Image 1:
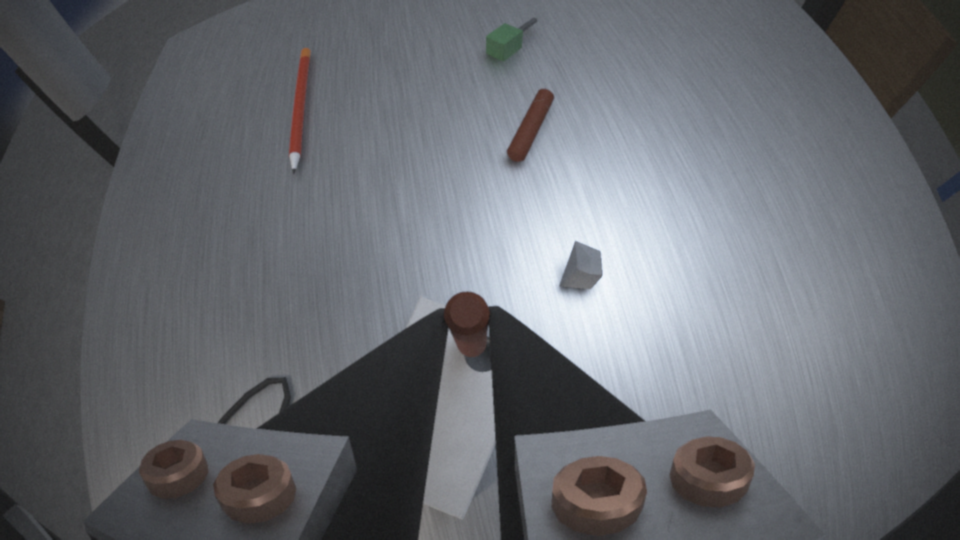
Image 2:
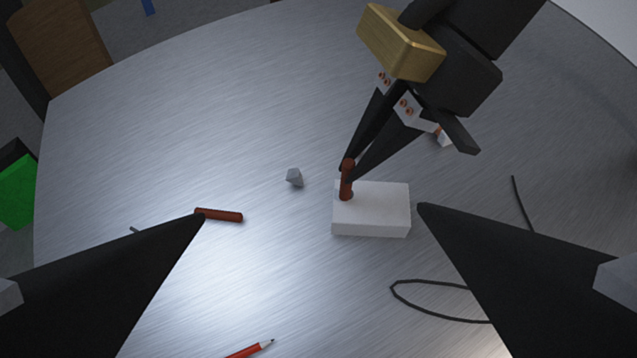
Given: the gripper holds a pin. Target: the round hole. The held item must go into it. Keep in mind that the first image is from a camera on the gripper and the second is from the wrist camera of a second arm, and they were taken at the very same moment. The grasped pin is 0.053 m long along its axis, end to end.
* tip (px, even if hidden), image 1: (471, 342)
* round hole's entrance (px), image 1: (482, 353)
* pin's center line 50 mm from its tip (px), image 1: (466, 314)
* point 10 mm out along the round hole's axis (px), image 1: (482, 349)
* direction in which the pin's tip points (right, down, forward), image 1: [0.00, 0.32, 0.95]
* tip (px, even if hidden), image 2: (344, 197)
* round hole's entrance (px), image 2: (346, 193)
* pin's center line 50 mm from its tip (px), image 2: (348, 164)
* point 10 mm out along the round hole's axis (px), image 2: (347, 188)
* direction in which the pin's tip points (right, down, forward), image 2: [0.00, 0.57, 0.82]
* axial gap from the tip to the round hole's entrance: 2.0 mm
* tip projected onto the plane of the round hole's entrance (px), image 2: (344, 198)
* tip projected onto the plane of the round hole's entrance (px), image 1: (471, 343)

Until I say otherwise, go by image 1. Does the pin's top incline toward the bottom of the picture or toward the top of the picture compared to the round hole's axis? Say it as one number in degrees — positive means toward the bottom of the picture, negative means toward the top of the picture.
2

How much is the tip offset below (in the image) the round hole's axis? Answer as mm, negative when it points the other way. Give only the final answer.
-3.7

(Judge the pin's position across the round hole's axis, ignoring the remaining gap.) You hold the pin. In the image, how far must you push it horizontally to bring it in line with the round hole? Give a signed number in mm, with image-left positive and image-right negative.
-4.0 mm

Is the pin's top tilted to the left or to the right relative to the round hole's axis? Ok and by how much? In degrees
right, 1 degree

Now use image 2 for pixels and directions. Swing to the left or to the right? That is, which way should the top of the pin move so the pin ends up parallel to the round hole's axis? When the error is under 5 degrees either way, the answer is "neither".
neither
